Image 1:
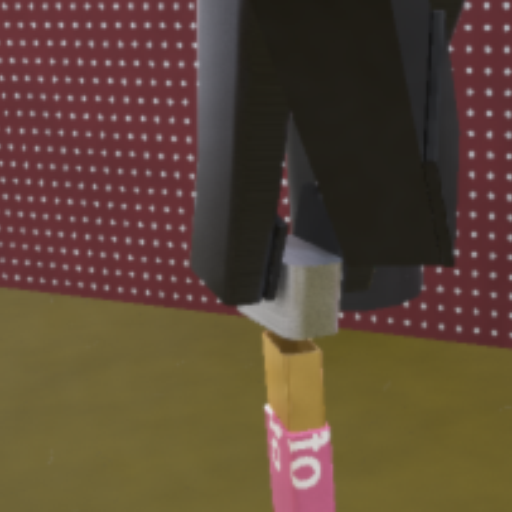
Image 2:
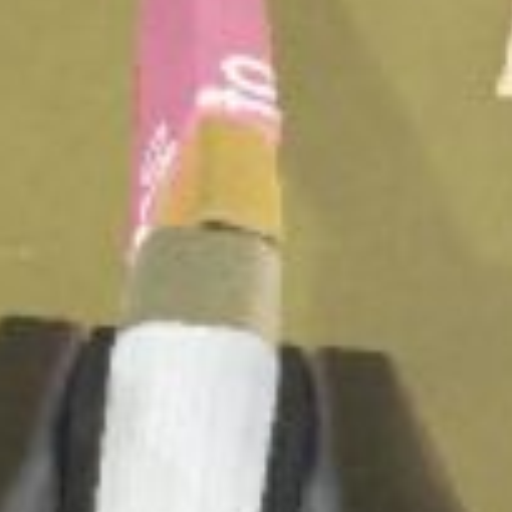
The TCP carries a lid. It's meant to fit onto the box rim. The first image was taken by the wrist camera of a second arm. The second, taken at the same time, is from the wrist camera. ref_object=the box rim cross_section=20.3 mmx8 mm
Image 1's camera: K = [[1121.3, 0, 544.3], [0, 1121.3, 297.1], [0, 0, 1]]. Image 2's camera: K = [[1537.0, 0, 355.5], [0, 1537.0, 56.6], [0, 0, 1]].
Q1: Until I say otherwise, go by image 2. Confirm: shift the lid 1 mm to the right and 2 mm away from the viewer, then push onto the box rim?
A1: Not yet. That move goes the wrong way. Swing the lid's back end 4° to the right and 6° away from the viewer, pivoting on its leading end. Twist it 15° clockwise, as seen from its back end. Move the lid 1 mm to the right and 2 mm toward the viewer. Then slide it straight on.
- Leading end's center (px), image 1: (286, 320)
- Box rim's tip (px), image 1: (290, 341)
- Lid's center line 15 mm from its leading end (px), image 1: (289, 253)
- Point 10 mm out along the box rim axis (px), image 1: (287, 296)
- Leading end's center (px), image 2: (197, 351)
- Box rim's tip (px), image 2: (205, 303)
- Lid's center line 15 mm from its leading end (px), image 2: (185, 453)
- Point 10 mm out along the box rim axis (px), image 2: (207, 373)
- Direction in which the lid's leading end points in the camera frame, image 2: [-0.03, -0.38, 0.93]
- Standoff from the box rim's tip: 4 mm
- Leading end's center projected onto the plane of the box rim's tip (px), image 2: (196, 324)
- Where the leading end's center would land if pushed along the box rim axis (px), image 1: (287, 338)
